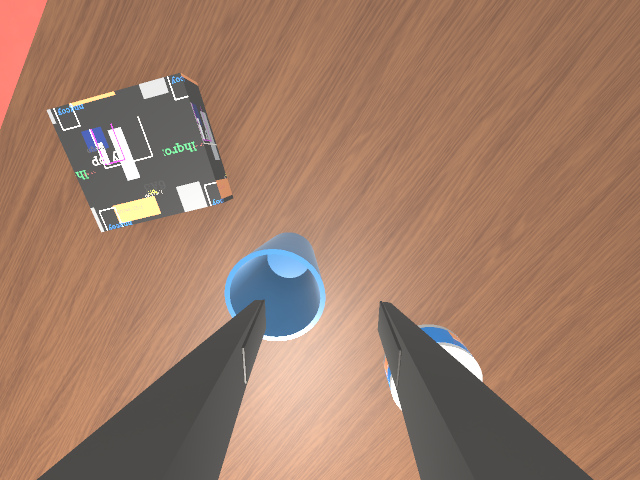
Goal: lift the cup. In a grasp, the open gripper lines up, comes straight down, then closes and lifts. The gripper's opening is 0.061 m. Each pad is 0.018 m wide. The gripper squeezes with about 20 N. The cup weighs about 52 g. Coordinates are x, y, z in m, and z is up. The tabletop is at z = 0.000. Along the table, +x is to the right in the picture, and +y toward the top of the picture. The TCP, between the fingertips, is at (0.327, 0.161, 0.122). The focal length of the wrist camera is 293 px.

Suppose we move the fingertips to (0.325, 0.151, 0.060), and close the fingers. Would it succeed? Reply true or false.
true

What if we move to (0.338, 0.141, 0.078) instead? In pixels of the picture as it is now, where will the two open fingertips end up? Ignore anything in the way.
(294, 306) and (380, 307)

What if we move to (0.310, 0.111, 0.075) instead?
(257, 341) and (339, 342)

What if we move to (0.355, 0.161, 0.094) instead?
(318, 291) and (414, 292)

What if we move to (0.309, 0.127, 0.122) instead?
(235, 366) and (342, 368)
